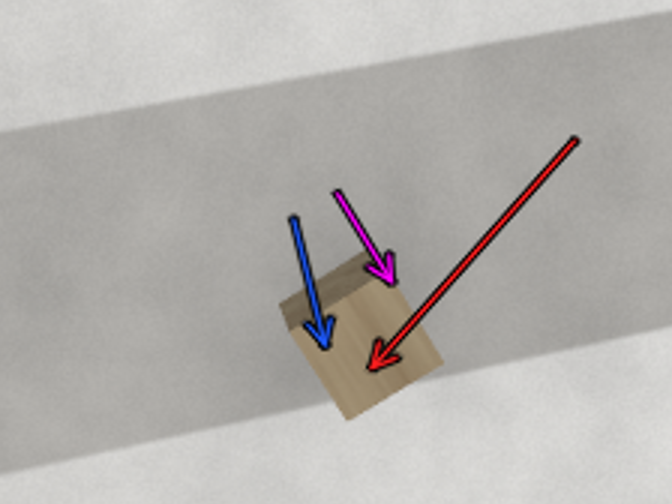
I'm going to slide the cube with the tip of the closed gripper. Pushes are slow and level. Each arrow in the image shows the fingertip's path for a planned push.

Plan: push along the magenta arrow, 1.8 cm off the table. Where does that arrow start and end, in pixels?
From (337, 193) to (391, 281)

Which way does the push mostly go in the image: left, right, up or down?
down

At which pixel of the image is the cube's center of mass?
(359, 332)

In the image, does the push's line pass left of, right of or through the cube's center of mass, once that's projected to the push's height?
Right of it

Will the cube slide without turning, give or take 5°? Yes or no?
No
